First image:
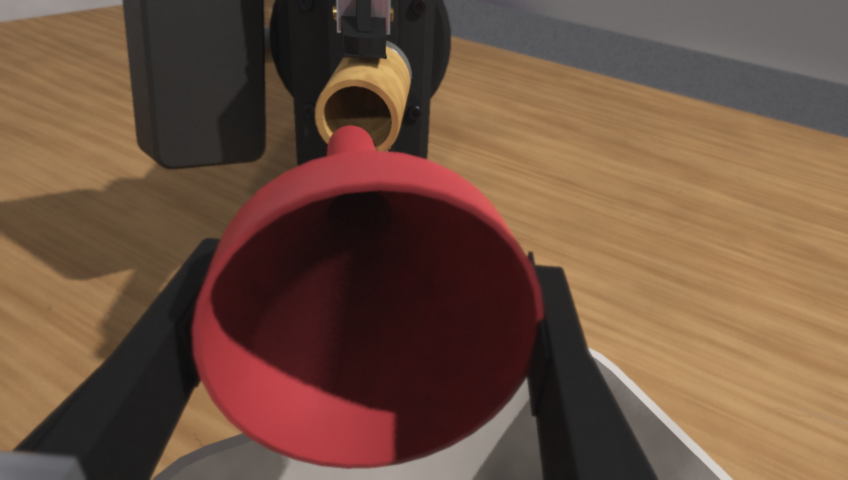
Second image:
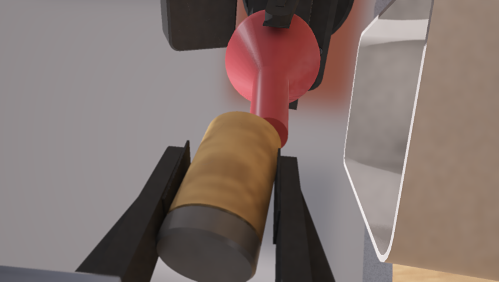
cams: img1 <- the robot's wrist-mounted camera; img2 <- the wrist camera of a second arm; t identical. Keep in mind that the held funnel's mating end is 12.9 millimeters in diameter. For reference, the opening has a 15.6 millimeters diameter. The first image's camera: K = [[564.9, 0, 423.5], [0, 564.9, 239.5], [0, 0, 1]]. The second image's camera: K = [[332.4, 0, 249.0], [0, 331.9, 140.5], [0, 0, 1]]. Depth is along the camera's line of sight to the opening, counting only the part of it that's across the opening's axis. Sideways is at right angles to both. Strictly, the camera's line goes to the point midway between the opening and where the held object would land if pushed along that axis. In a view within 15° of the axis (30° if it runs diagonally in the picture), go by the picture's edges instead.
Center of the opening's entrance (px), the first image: (357, 120)
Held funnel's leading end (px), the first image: (350, 147)
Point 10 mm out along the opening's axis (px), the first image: (349, 138)
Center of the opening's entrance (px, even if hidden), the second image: (243, 140)
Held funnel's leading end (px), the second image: (267, 135)
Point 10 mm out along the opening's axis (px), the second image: (251, 117)
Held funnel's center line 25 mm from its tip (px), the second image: (270, 97)
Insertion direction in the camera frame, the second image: [-0.20, 0.65, -0.73]
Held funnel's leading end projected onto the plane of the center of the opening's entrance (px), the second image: (266, 140)
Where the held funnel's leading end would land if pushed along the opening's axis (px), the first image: (352, 144)

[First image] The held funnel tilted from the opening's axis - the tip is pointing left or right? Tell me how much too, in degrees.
9° left

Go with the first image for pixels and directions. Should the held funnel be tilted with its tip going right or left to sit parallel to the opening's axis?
Right

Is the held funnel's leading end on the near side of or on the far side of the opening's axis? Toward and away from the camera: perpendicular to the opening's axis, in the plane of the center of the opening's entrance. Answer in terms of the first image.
Far side

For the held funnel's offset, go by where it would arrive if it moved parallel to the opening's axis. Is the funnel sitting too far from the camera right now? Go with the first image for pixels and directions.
Yes

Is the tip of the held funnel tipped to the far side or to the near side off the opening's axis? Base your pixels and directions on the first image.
Far side

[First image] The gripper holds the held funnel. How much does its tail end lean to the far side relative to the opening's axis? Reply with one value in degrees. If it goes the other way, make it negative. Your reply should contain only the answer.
-11

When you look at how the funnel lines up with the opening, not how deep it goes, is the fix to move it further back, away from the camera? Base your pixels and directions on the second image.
Yes

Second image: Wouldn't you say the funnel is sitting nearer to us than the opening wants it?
Yes
